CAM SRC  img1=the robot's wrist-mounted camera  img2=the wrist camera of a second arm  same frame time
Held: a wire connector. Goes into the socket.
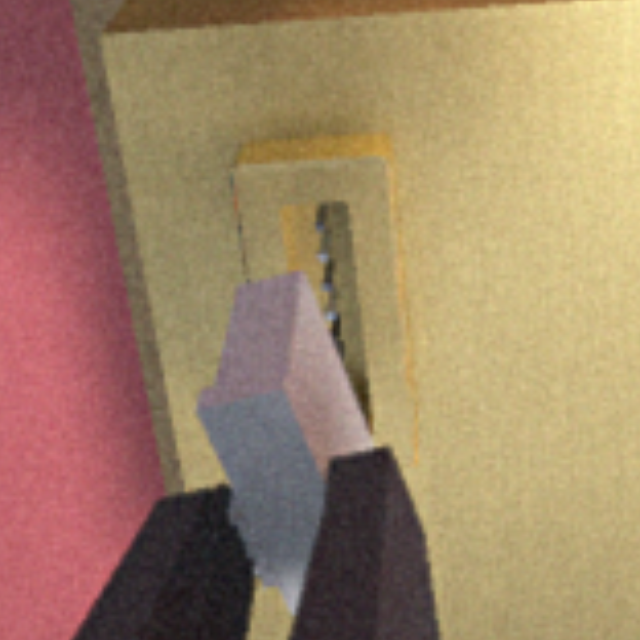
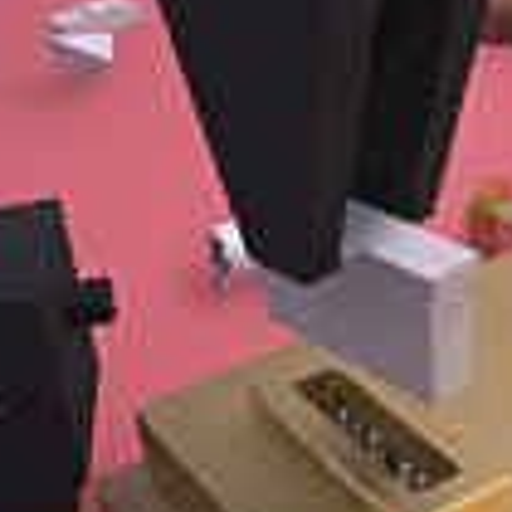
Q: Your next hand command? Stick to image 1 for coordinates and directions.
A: Swing the wire connector's rear end 2.5 degrees nearer to the camera, pivoting on its leading end. Twist it 12.0 degrees clockwise, as seen from its rear end. Then guide it straight in.
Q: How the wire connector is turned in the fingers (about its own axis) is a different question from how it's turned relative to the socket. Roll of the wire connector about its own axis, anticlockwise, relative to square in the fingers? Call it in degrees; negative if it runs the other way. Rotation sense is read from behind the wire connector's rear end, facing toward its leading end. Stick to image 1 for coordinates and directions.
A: 0.0
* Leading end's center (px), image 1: (319, 397)
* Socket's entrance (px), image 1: (328, 326)
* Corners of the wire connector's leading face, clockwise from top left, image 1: (234, 284), (304, 266), (397, 499), (334, 514)
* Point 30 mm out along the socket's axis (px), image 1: (292, 607)
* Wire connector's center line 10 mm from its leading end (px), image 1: (309, 492)
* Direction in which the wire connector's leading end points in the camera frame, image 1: [0.00, -0.40, 0.92]
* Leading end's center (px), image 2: (363, 349)
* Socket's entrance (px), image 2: (372, 425)
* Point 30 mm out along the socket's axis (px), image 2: (343, 161)
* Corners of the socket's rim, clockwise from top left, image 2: (289, 385), (334, 365), (464, 471), (415, 495)
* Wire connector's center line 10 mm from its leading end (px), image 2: (357, 263)
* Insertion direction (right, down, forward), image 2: [0.07, 0.78, 0.62]
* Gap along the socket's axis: 9.5 mm
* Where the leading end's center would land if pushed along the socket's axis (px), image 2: (372, 425)
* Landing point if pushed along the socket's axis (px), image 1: (328, 326)
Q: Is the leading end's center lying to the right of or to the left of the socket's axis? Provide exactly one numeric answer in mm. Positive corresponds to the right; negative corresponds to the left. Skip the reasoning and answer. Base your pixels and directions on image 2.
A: 0.0
